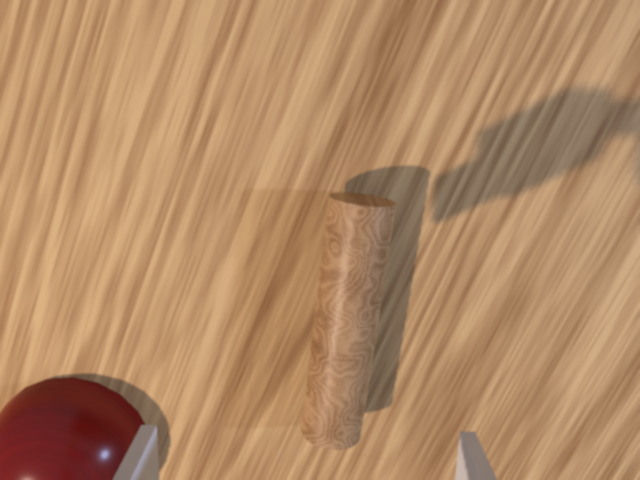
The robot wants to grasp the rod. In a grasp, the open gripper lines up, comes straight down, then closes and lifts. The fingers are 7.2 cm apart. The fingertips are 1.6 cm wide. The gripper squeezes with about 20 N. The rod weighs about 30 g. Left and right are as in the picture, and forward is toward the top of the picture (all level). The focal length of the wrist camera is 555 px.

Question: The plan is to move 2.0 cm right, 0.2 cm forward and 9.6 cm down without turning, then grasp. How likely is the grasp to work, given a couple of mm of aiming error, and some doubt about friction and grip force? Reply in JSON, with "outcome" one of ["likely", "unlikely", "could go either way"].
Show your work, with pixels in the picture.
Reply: Open fingertips: (272, 300) and (448, 304)
Their height above the table: 0.5 cm
Way in: clear.
The fingers overlap it by 2.1 cm from their tips.
Width at the pads: 2.6 cm
Once gripped, the pads press on it head-on.
Weight: about 30 g
Center of mass: (345, 321), 0.5 cm horizontally from the middle of where it's gripped
The pads can hold that.
Answer: {"outcome": "likely"}

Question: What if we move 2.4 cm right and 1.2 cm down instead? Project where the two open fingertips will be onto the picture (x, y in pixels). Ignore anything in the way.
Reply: (263, 422) and (535, 428)

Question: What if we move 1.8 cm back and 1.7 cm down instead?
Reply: (180, 467) and (437, 472)
